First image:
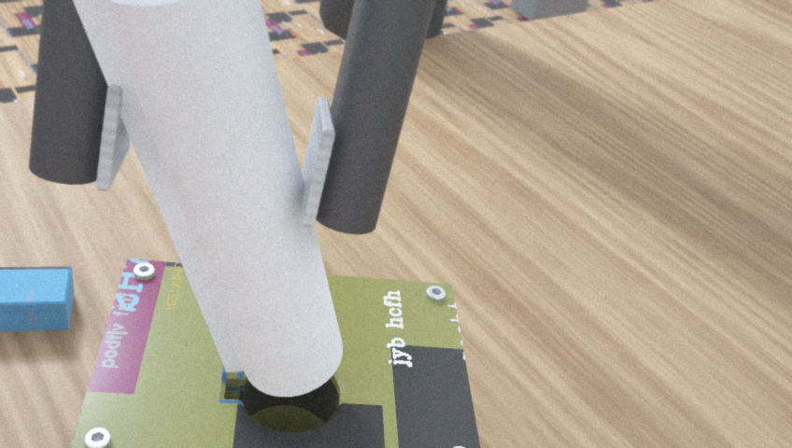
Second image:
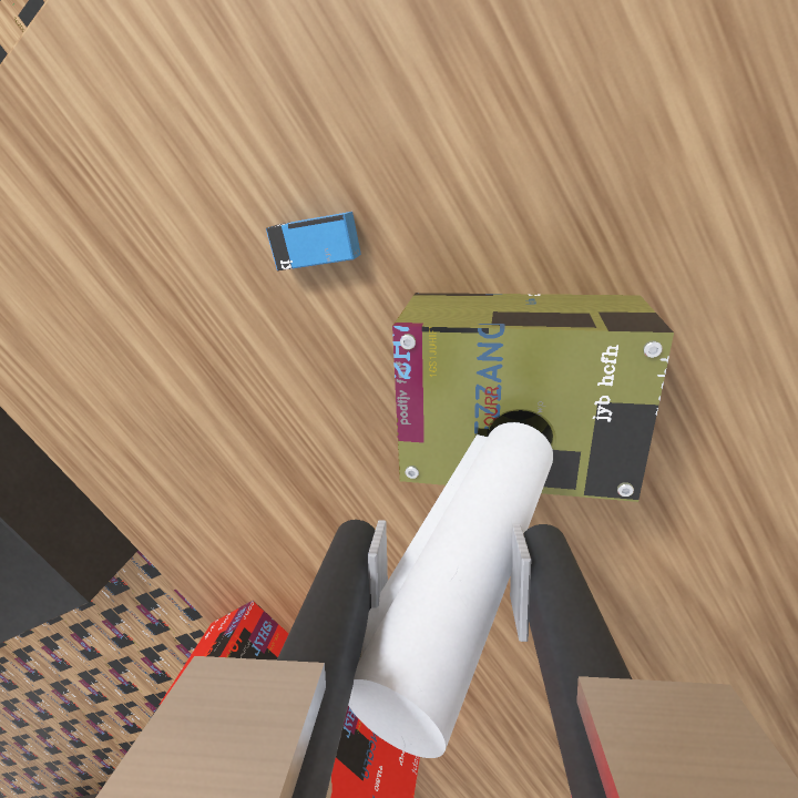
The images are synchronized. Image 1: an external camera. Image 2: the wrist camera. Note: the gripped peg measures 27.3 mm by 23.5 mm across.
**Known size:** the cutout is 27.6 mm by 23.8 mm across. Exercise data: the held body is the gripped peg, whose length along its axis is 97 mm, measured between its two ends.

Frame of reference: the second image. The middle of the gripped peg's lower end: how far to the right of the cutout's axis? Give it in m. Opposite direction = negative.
0.000
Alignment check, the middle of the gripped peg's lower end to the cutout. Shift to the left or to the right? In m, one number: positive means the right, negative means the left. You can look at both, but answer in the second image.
0.000
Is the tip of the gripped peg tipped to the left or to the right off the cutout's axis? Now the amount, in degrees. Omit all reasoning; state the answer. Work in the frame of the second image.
Right, 16°
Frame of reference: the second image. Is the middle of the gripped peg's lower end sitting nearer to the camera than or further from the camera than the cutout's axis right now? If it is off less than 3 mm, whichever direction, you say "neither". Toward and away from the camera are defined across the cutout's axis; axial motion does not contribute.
neither
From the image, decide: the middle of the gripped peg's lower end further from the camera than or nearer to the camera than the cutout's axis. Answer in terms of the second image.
Nearer
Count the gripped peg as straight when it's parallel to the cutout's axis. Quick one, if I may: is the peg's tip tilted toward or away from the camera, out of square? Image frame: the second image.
Toward
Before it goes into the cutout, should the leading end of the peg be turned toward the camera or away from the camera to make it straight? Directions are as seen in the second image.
away
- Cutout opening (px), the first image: x=291, y=389
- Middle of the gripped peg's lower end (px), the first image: x=293, y=354
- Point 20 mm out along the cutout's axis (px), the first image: x=298, y=330
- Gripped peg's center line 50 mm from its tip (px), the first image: x=243, y=195
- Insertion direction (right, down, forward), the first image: [-0.15, 0.79, 0.59]
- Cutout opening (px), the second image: x=520, y=440
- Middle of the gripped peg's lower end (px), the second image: x=519, y=451
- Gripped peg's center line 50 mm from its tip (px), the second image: x=470, y=553
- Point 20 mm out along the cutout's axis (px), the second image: x=520, y=470
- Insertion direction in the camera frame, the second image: [0.20, -0.43, 0.88]
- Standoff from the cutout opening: 0.010 m
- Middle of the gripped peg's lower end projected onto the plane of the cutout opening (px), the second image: x=518, y=436
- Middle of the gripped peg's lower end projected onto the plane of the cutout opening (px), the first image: x=289, y=384
